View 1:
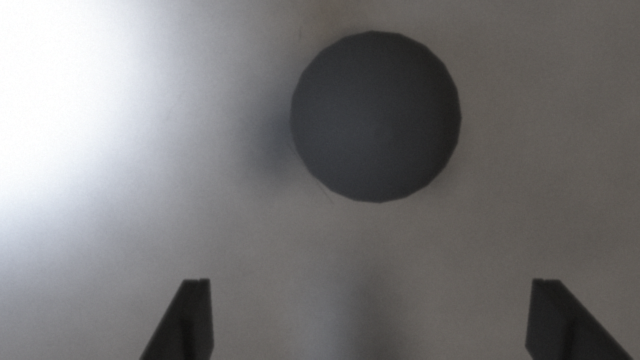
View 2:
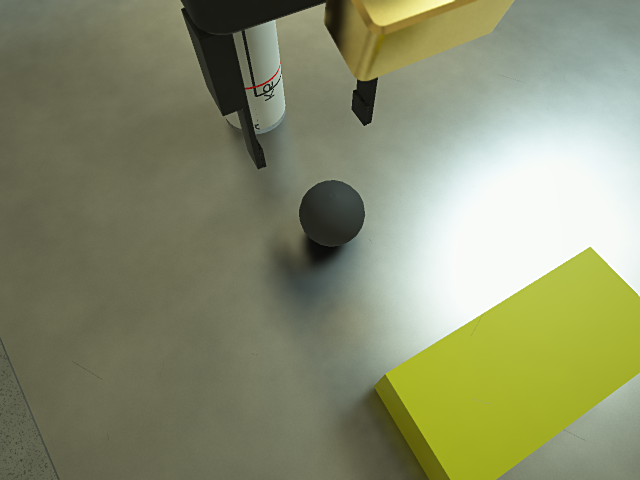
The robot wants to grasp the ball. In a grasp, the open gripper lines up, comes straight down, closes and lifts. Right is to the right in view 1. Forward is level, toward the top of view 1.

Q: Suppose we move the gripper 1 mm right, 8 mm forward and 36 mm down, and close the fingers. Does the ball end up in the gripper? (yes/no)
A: no

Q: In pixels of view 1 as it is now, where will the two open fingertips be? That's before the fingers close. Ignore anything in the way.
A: (241, 221) and (488, 221)
